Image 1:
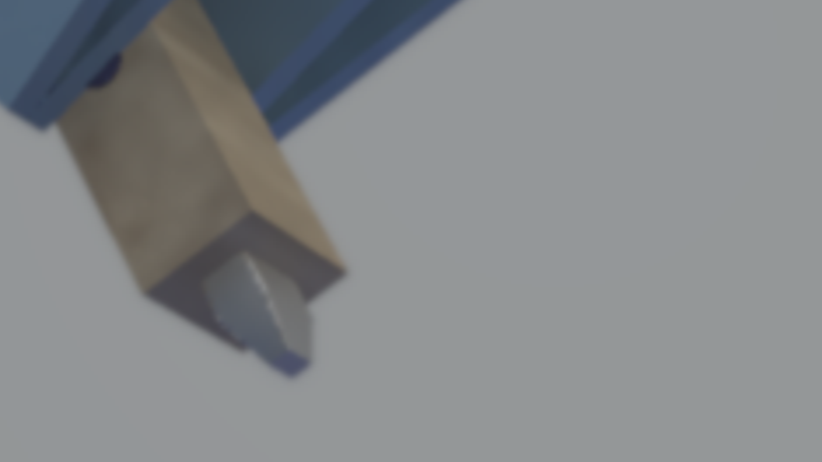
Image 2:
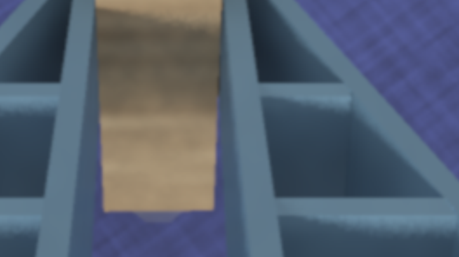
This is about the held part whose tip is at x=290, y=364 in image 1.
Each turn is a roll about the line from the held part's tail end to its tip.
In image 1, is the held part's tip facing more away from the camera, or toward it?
toward
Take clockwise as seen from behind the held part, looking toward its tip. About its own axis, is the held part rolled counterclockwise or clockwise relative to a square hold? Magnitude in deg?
1° counterclockwise
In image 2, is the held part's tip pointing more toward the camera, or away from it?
away
